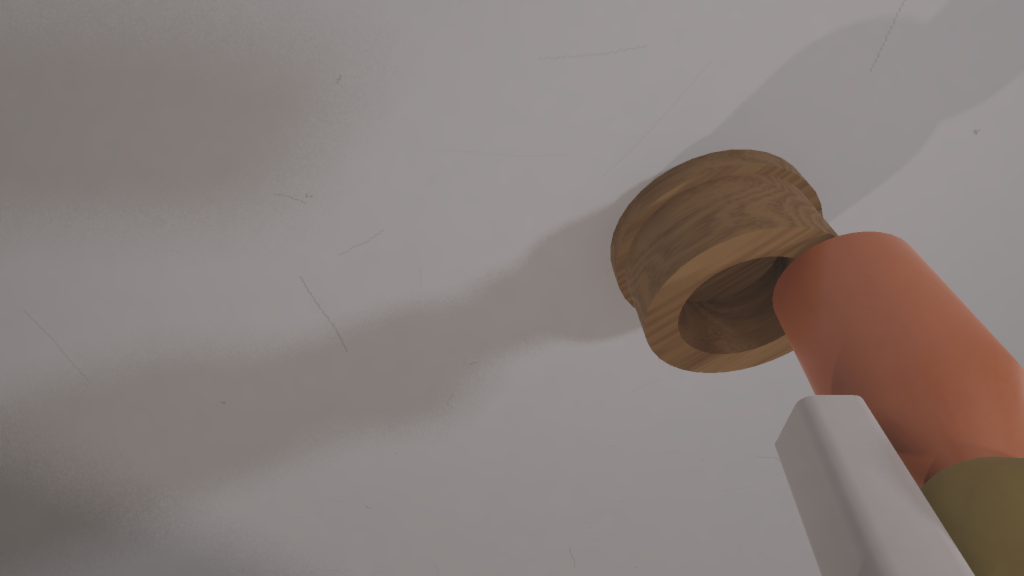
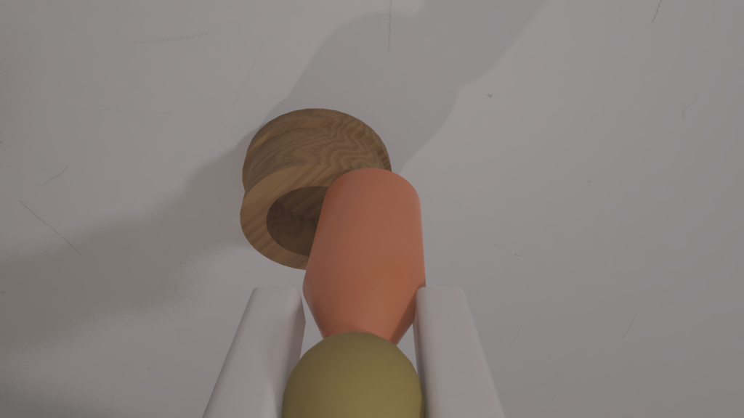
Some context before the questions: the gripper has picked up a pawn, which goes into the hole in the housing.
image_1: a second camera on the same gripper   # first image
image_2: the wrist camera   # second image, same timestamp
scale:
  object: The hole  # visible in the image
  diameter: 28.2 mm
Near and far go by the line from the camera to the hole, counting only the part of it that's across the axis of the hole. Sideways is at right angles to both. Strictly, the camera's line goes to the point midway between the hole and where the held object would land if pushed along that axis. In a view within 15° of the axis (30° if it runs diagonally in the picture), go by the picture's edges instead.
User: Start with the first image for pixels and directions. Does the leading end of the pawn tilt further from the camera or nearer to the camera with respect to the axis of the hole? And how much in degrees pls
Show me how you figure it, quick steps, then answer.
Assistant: Leading end at x=842, y=286
30 mm back along its center line: x=929, y=414
If it were straight, that would be at x=949, y=425
The difference has a component of 13.4 px nearer to the camera
At about 2.82 px/mm, that's 13.4 / 2.82 = 4.8 mm
Its back end leans asin(4.8 / 30) = 9° that way, so its leading end points further from the camera
=> 9° further
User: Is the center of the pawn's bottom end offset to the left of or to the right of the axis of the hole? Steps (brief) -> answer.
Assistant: Leading end at x=842, y=286, hole at x=747, y=309
Gap along the axis ≈ 2.8 mm
Pushed straight in, it lands at x=834, y=276
Its miss has a component of 91.6 px to the right
Scale that way ≈ 5.55 px/mm
Offset = 91.6 / 5.55 = 16.5 mm
=> right
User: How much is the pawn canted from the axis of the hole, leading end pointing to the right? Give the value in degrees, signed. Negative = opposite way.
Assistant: 3
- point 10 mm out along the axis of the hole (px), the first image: x=769, y=347
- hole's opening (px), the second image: x=318, y=224
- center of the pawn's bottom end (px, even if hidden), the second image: x=372, y=207
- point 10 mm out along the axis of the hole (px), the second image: x=317, y=252
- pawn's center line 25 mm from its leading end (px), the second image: x=365, y=281
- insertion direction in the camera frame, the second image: [-0.08, -0.69, 0.72]
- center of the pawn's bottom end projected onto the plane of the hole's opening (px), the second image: x=371, y=200
